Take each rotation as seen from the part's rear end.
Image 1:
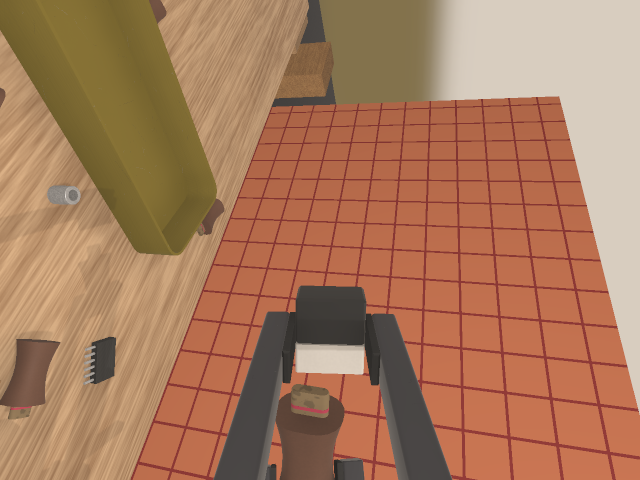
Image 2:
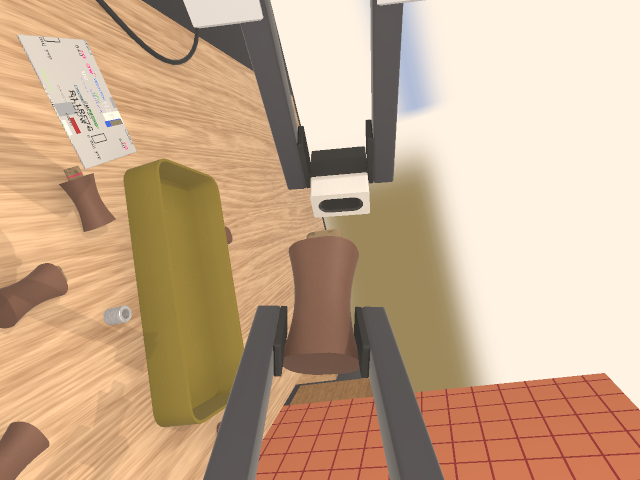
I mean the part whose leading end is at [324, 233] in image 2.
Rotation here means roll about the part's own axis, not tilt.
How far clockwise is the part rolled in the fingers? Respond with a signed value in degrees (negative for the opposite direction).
-18.1
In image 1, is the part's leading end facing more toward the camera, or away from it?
toward
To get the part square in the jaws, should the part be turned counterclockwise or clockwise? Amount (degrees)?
clockwise, 18.1°
